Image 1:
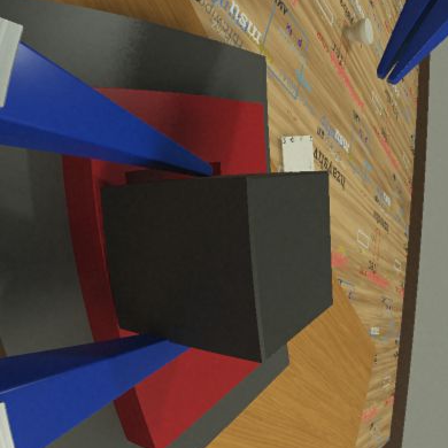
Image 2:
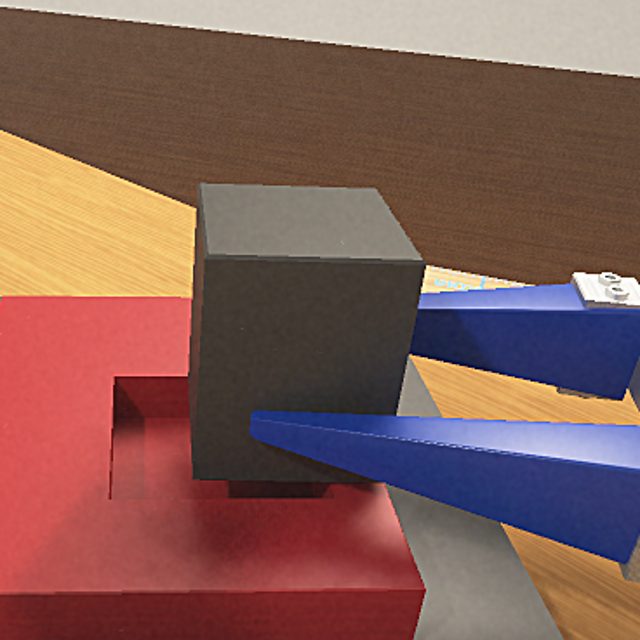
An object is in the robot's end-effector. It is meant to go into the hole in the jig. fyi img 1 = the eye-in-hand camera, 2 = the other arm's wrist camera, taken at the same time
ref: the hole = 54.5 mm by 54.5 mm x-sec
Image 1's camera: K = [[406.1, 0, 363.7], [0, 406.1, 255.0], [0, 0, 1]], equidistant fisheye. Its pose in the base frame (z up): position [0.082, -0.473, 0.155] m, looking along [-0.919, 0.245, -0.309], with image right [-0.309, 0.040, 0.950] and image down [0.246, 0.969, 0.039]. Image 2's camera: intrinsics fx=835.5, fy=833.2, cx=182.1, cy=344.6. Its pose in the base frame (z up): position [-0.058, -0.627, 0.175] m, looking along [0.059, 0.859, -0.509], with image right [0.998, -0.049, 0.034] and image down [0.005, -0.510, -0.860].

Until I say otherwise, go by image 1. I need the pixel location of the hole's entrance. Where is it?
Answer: (185, 234)
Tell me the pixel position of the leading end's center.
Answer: (156, 245)
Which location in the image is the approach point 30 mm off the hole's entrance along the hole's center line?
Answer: (245, 235)
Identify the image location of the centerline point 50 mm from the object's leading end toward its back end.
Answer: (269, 252)
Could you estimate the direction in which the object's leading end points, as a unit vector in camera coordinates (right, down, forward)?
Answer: [-0.95, -0.05, 0.31]
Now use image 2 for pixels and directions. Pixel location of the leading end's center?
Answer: (276, 428)
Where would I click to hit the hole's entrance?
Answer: (213, 431)
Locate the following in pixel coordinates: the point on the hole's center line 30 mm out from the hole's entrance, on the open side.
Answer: (219, 334)
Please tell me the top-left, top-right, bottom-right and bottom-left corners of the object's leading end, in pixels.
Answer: (190, 381), (344, 384), (378, 483), (195, 479)
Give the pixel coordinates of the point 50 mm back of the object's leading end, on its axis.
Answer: (296, 257)
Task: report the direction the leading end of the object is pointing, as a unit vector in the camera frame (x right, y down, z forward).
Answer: [-0.04, 0.87, 0.50]
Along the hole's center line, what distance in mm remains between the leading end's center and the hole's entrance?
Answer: 0.6 mm
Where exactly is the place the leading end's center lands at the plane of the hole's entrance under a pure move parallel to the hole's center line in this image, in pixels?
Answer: (276, 429)
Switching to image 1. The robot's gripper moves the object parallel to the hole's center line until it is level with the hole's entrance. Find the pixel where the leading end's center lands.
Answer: (154, 245)
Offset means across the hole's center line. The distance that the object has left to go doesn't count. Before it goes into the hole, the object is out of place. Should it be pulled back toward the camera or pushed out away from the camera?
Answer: Pushed out
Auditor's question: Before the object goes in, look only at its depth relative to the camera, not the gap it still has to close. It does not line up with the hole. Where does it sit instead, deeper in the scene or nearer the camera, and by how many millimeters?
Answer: Nearer the camera, 16.5 mm
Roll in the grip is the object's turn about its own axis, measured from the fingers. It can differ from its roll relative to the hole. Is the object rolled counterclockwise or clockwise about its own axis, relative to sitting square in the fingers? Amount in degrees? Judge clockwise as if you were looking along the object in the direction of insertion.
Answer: counterclockwise, 12°
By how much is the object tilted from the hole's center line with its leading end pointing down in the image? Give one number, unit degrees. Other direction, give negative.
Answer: -1
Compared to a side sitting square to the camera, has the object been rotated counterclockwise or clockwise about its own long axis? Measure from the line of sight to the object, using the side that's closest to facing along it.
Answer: counterclockwise
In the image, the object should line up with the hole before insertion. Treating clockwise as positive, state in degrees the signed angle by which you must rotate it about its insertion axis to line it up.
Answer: -2°
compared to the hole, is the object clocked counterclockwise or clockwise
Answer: clockwise
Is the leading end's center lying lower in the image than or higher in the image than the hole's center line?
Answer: lower
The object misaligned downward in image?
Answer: Yes
